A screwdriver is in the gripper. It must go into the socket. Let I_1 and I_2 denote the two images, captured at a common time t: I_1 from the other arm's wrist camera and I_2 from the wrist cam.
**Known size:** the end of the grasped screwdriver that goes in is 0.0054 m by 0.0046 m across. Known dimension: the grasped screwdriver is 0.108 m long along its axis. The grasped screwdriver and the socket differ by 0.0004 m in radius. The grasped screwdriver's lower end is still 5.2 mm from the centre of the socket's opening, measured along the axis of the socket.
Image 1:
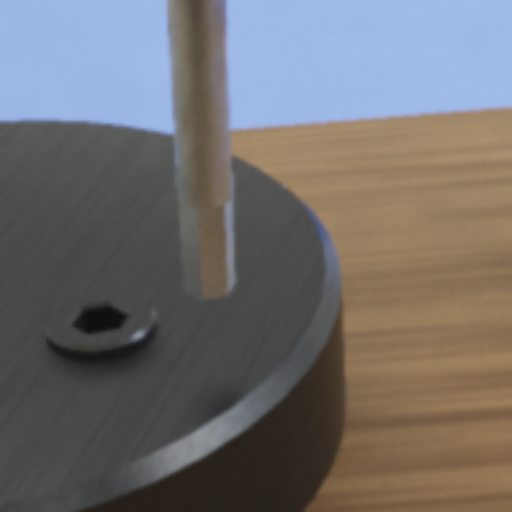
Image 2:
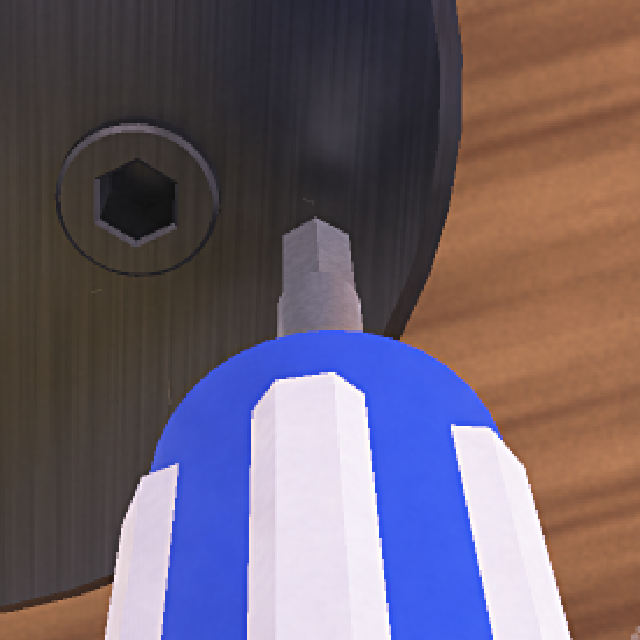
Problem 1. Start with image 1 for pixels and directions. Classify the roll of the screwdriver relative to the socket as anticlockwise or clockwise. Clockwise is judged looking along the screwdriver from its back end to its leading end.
anticlockwise

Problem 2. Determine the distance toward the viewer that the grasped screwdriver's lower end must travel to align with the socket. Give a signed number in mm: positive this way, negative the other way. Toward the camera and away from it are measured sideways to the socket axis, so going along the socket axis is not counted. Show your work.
Image 1: leading end at (209, 289), socket at (99, 317)
Image 2: leading end at (315, 251), socket at (136, 203)
Let g be the gap along the axis, d the offset away from image 1's camera, and s the offset to the right in image 1
s ≈ 11.7 mm
In image 1 it looks 1.2 mm out along the axis: 0.87 g + 0.5 d - 0.02 s = 1.2
In image 2 it looks -0.5 mm out along the axis: 0.38 g - 0.71 d - 0.59 s = -0.5
Solving: g = 5.2 mm, d = -6.2 mm
So: -6.2

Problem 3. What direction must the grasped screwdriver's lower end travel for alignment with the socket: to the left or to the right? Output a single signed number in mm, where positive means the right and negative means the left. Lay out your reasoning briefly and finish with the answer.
Leading end at (209, 289), socket at (99, 317)
Gap along the axis ≈ 5.2 mm
Pushed straight in, it lands at (214, 334)
Its miss has a component of 111.5 px to the right
Scale that way ≈ 9.54 px/mm
Offset = 111.5 / 9.54 = 11.7 mm
So: -11.7

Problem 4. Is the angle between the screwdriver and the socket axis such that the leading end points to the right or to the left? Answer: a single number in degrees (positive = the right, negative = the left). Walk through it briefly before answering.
Leading end at (209, 289)
20 mm back along its center line: (200, 93)
If it were straight, that would be at (189, 93)
The difference has a component of 10.6 px to the right
At about 10.86 px/mm, that's 10.6 / 10.86 = 1.0 mm
Its back end leans asin(1.0 / 20) = 3° that way, so its leading end points to the left
So: -3
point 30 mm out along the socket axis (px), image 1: (53, 30)
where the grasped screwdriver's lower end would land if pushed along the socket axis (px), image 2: (317, 223)

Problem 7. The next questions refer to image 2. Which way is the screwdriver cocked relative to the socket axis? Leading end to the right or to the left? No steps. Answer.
left

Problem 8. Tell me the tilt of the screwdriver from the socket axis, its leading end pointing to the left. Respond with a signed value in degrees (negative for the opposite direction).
2

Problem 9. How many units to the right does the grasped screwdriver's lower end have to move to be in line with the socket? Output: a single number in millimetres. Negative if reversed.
-13.2

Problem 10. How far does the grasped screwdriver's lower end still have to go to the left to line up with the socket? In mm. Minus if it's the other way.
13.2
